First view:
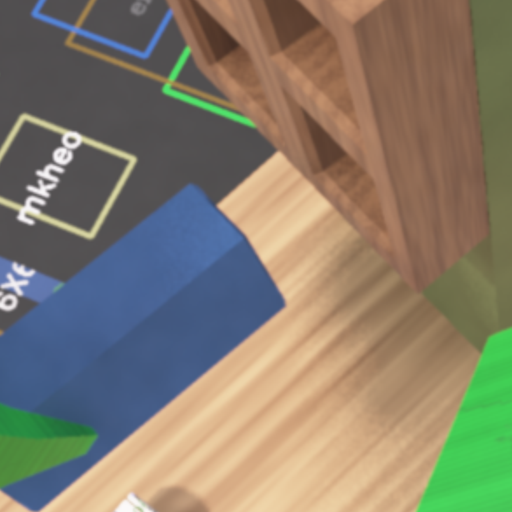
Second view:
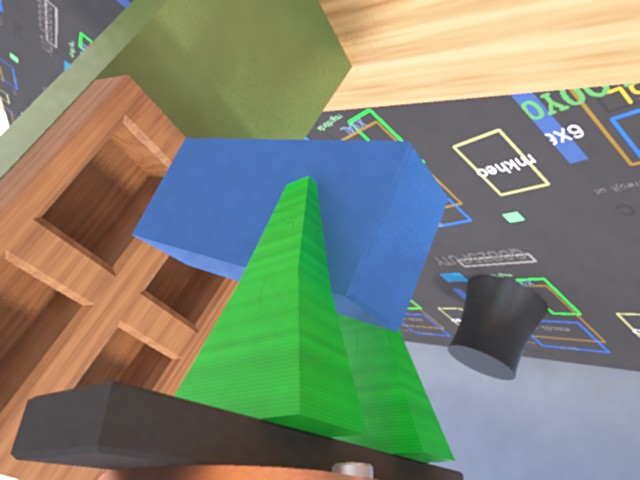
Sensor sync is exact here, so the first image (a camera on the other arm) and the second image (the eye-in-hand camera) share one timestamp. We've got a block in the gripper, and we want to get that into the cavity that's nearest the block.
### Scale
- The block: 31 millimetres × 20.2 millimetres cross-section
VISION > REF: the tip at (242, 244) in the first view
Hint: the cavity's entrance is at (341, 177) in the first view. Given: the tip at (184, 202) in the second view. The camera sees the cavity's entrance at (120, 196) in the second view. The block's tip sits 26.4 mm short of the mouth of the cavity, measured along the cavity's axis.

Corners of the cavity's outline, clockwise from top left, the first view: (287, 95), (368, 177), (389, 250), (317, 176)
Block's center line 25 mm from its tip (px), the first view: (157, 314)
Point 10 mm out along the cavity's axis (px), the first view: (307, 204)
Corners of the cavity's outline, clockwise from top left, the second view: (125, 123), (182, 179), (115, 268), (43, 217)
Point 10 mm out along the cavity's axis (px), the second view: (135, 199)
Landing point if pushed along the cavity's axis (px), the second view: (140, 195)
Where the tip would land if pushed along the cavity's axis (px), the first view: (330, 173)
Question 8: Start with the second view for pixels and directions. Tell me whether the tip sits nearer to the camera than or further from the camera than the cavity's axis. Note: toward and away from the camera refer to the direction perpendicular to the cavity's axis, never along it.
Further
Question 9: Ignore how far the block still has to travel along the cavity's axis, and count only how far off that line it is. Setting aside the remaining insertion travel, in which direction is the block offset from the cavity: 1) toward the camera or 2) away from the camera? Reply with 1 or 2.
2
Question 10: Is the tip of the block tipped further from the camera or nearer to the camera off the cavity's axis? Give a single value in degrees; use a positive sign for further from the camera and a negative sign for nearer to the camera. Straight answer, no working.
0.0
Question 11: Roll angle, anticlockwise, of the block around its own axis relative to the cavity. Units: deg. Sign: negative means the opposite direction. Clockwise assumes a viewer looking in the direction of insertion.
+9.3
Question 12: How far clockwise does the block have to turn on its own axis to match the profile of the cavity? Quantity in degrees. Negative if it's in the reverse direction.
+9.3
